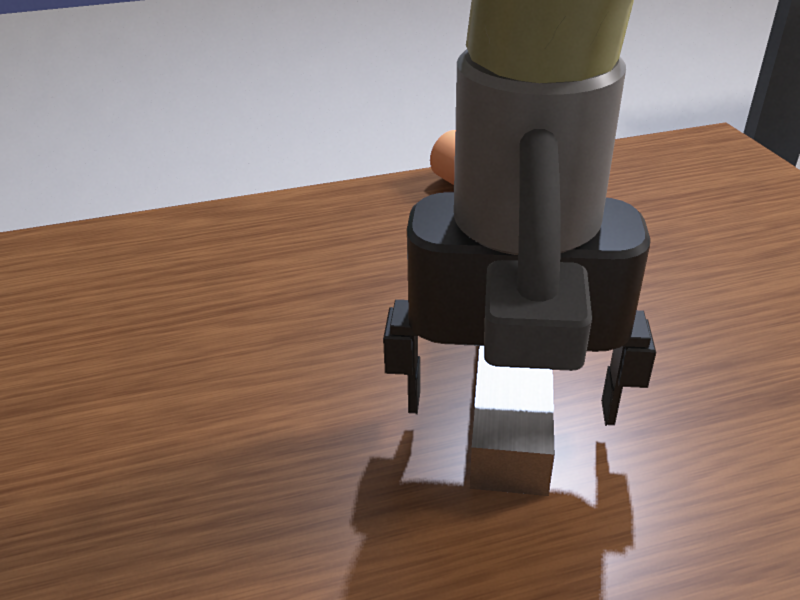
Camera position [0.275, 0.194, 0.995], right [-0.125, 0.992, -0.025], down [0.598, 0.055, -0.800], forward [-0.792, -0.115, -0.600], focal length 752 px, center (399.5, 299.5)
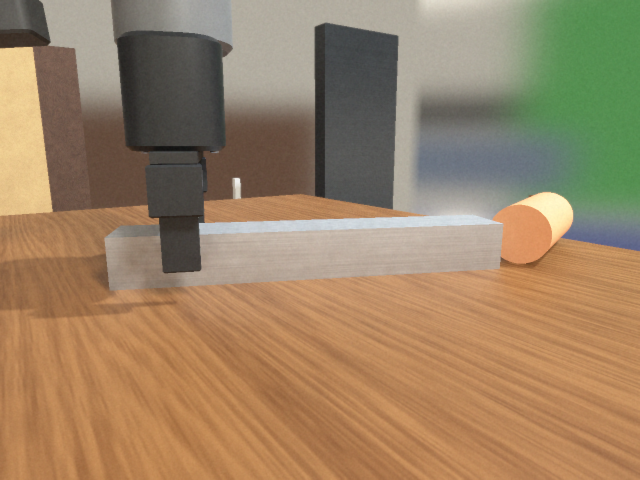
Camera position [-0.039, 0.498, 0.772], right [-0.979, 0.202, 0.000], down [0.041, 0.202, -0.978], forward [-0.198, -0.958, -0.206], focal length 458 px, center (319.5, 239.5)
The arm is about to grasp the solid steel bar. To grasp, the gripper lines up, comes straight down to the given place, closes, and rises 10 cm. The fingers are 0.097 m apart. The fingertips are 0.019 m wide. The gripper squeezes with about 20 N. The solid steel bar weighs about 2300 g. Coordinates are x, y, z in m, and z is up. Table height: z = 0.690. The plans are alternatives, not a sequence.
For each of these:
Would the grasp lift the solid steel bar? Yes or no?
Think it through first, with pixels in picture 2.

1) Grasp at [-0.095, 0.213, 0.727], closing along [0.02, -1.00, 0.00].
Open fingertips: [301, 205] and [334, 229]
Their height above the table: 0.037 m
Way in: clear.
Between the pads: nothing. They close 0.006 m short of it.
Answer: No

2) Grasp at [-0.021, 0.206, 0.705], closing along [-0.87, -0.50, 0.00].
Open fingertips: [120, 264] and [263, 240]
Their height above the table: 0.015 m
Way in: a finger hits the solid steel bar at [112, 235].
Answer: No
